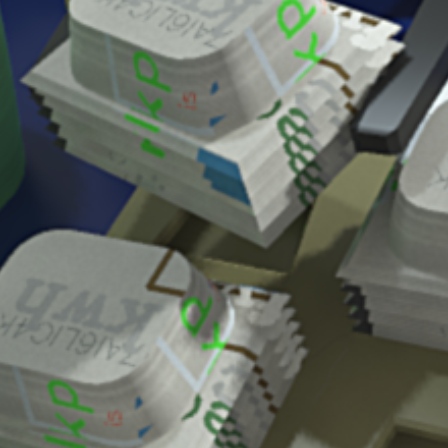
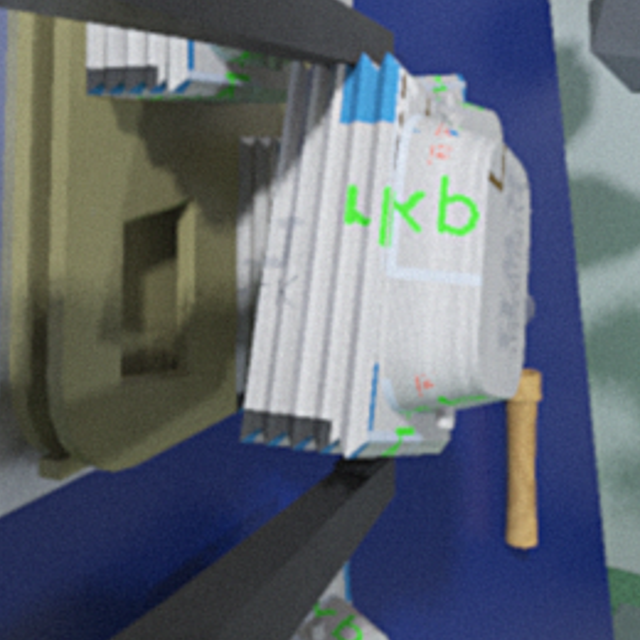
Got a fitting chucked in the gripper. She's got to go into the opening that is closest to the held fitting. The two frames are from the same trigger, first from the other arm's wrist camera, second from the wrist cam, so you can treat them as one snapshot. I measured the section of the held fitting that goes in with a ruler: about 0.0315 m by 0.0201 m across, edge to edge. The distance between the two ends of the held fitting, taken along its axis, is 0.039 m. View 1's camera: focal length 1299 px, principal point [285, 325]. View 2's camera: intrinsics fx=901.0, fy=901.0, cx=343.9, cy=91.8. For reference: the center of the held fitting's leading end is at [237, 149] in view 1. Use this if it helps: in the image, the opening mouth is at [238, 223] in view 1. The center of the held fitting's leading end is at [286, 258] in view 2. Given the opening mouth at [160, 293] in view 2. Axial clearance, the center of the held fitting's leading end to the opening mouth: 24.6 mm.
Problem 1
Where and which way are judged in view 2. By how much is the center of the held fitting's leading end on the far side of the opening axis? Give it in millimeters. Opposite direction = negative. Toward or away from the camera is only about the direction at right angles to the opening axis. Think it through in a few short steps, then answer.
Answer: View 2: leading end at [286, 258], opening at [160, 293]
View 1: leading end at [237, 149], opening at [238, 223]
Let g be the gap along the axis, d the offset away from view 2's camera, and s the offset downward in view 2
s ≈ -7.7 mm
In view 2 it looks 20.7 mm out along the axis: 0.83 g + 0.56 d + 0.02 s = 20.7
In view 1 it looks 13.7 mm out along the axis: 0.73 g - 0.45 d + 0.52 s = 13.7
Solving: g = 24.7 mm, d = 0.7 mm
So: 0.7
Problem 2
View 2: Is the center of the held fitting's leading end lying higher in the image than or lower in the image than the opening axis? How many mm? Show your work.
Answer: Leading end at [286, 258], opening at [160, 293]
Gap along the axis ≈ 24.6 mm
Pushed straight in, it lands at [166, 251]
Its miss has a component of 42.7 px up in the image
Scale that way ≈ 5.57 px/mm
Offset = 42.7 / 5.57 = 7.7 mm
So: higher, 7.7 mm
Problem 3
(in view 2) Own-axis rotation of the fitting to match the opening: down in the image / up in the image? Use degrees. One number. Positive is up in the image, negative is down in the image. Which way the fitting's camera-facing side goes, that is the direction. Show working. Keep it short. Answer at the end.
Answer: Across its leading end, its midline runs from [276, 329] to [295, 190]
Matched to the opening, that would run from [285, 328] to [286, 188]
So it's rolled about 16° up in the image
So: -16
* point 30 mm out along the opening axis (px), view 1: [201, 118]
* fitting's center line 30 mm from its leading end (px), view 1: [195, 27]
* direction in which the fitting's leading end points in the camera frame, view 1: [0.22, 0.63, 0.75]
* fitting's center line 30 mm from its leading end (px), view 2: [452, 267]
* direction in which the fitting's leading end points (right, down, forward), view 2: [-0.92, 0.02, 0.39]
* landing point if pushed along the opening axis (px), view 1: [265, 235]
